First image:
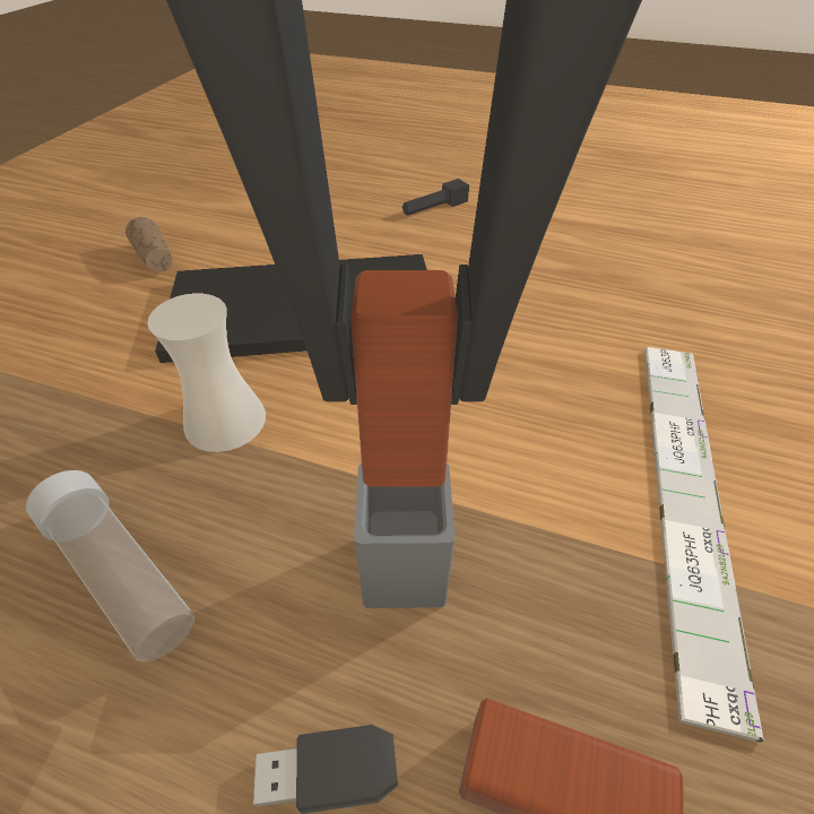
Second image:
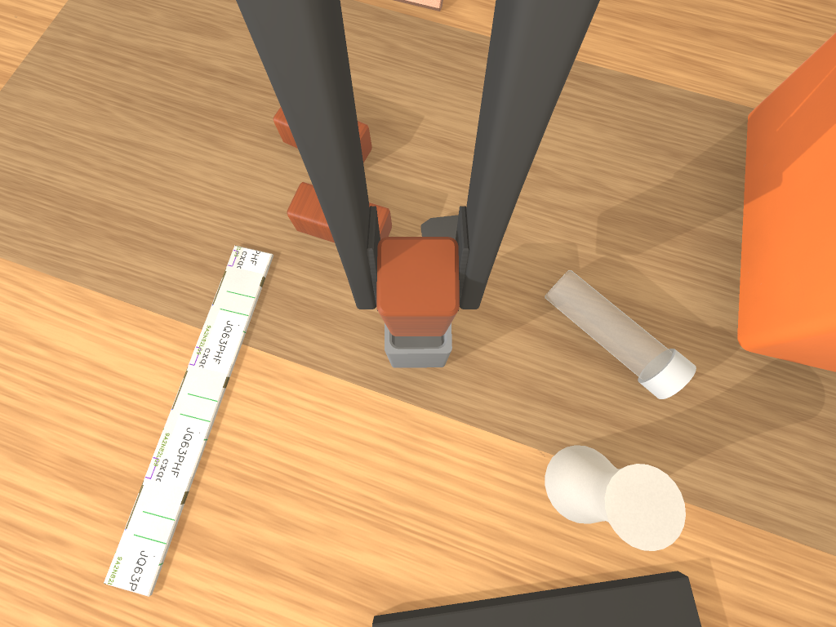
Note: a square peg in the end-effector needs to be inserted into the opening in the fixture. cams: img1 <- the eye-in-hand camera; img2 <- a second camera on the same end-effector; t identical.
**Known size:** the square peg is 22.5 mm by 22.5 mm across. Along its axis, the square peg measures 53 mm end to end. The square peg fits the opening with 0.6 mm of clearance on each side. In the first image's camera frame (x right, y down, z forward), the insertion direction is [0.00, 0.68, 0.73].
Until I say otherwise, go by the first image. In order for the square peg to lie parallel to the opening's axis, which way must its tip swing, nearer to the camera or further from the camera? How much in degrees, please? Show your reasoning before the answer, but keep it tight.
If it were straight, the square peg would be seen about 38° from end-on
It's seen about 44° from end-on
Its upper end leans 44 - 38 = 6° further from the camera, so its tip points nearer to the camera
Answer: 6° further
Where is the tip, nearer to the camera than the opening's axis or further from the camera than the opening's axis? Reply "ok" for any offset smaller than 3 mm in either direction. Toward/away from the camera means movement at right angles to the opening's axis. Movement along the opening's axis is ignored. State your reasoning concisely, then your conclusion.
The first image: tip at (404, 459), opening at (404, 500)
The second image: tip at (417, 308), opening at (418, 320)
Let g be the gap along the axis, d the offset away from the first image's camera, and s the offset to the right in the first image
s ≈ 0.0 mm
In the first image it looks 11.5 mm out along the axis: 0.55 g + 0.83 d = 11.5
In the second image it looks 4.8 mm out along the axis: 0.25 g - 0.97 d = 4.8
Solving: g = 20.4 mm, d = 0.3 mm
Answer: ok
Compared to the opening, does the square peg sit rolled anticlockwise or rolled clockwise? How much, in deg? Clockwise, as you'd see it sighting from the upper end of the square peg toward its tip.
1° clockwise
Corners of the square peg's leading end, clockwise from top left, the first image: (370, 434), (437, 434), (441, 486), (367, 486)
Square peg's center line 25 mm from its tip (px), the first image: (404, 391)
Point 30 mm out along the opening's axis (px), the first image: (404, 438)
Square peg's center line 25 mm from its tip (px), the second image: (417, 296)
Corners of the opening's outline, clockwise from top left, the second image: (391, 295), (443, 295), (445, 346), (391, 346)
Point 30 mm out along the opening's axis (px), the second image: (417, 301)
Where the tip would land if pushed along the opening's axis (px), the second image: (417, 321)
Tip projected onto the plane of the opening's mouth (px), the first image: (404, 499)
